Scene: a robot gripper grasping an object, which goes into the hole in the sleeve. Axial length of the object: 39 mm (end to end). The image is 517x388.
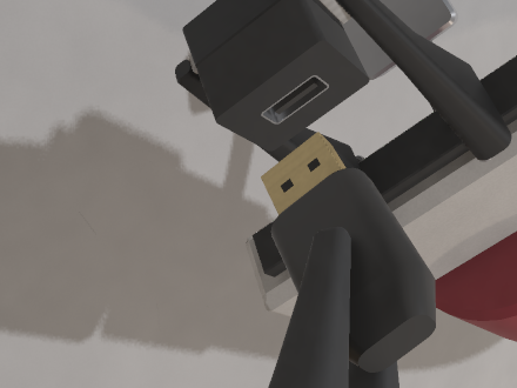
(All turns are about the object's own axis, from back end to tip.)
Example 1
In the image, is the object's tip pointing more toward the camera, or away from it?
away
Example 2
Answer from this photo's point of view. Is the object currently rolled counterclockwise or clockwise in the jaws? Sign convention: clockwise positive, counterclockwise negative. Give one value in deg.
-5
